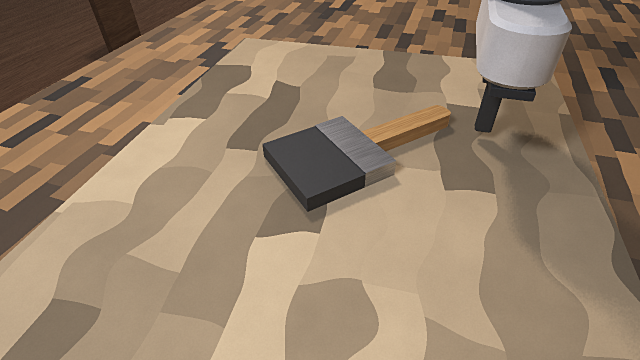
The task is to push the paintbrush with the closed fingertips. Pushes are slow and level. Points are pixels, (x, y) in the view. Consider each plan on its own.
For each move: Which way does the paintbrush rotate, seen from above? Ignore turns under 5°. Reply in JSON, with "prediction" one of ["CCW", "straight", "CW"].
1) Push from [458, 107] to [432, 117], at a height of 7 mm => {"prediction": "straight"}
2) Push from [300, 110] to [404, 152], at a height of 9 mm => {"prediction": "CW"}
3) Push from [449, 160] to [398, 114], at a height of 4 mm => {"prediction": "CCW"}
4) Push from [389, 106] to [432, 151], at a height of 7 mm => {"prediction": "CW"}
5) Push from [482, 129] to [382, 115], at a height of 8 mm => {"prediction": "CCW"}
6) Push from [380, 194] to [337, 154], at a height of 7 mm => {"prediction": "CW"}
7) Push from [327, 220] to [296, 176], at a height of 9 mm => {"prediction": "CW"}
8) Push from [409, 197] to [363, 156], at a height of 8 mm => {"prediction": "straight"}
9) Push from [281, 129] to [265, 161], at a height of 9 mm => {"prediction": "CCW"}
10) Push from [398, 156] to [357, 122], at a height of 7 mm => {"prediction": "CCW"}
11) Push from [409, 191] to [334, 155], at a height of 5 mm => {"prediction": "CW"}
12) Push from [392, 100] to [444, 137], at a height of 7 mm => {"prediction": "CW"}
